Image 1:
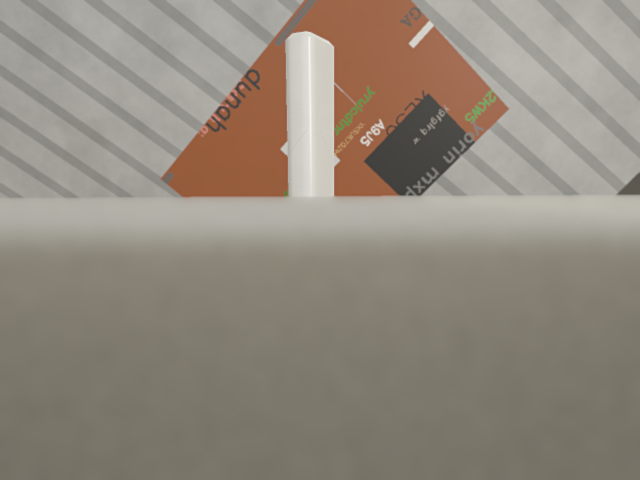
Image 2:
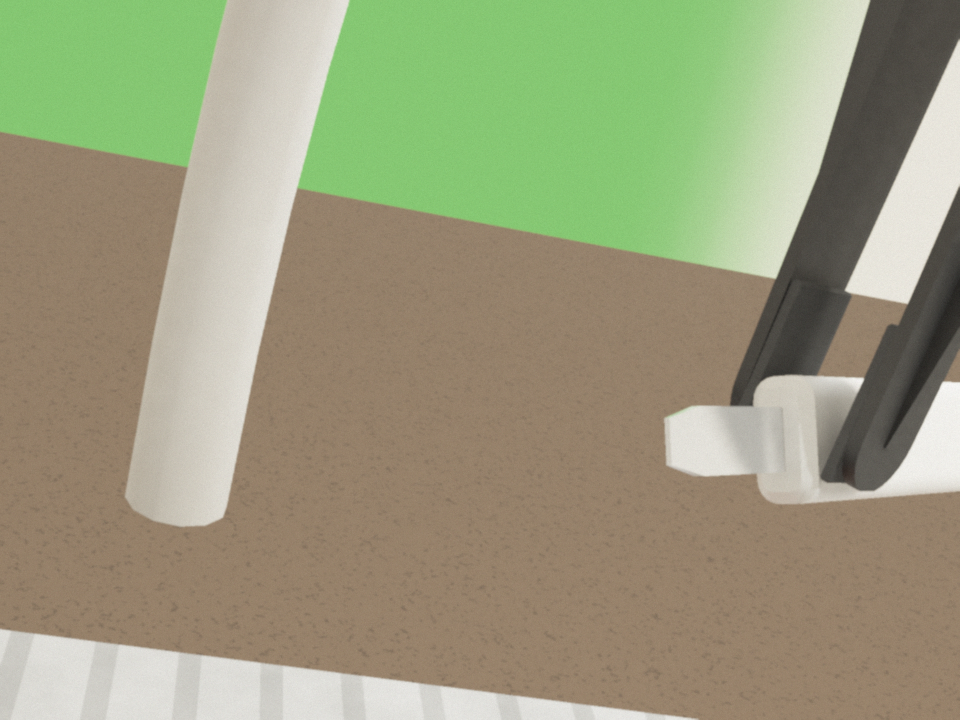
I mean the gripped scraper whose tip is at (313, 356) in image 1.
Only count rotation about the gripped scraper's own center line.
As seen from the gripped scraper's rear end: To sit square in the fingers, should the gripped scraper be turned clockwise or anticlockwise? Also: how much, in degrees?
Anticlockwise, 28°
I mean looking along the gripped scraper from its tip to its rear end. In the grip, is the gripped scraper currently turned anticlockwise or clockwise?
Anticlockwise
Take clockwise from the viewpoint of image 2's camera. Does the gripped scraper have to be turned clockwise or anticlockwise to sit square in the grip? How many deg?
Clockwise, 28°
